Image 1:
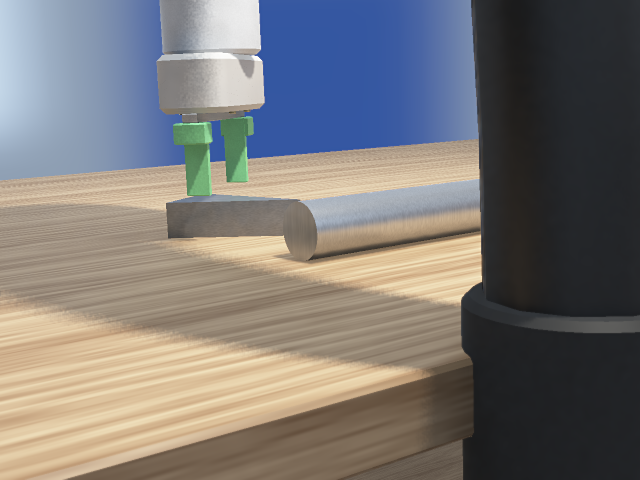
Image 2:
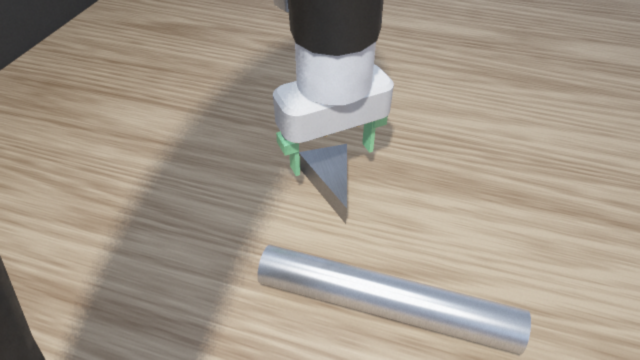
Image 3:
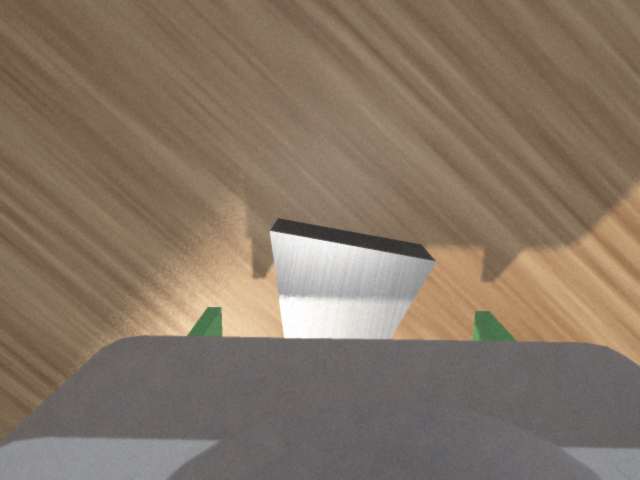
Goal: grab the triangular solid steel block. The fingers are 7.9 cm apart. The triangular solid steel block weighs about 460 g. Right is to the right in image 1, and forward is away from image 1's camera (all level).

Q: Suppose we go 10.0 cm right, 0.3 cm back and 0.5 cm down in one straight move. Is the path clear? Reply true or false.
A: true
